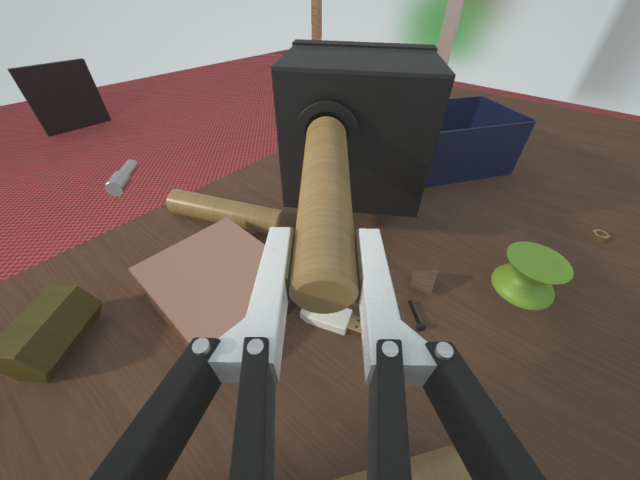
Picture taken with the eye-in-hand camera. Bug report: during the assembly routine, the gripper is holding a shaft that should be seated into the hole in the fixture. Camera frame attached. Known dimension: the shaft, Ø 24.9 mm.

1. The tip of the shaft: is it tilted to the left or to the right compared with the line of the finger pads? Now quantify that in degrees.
0°
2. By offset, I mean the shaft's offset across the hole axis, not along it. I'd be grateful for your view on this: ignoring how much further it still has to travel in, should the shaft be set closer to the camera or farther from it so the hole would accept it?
farther
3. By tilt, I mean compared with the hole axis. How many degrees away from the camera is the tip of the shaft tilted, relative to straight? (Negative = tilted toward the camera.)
-3°
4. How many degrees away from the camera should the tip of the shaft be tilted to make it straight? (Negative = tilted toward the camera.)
3°
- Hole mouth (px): (326, 134)
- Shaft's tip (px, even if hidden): (326, 134)
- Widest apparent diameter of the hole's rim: 40 px
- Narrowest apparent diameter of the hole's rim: 38 px
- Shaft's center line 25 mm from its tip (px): (326, 155)
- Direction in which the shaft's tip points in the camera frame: [0.01, -0.72, 0.70]
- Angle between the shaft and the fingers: 0°
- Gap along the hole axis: 4 mm
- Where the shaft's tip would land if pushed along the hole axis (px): (327, 131)
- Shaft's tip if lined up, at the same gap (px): (326, 137)
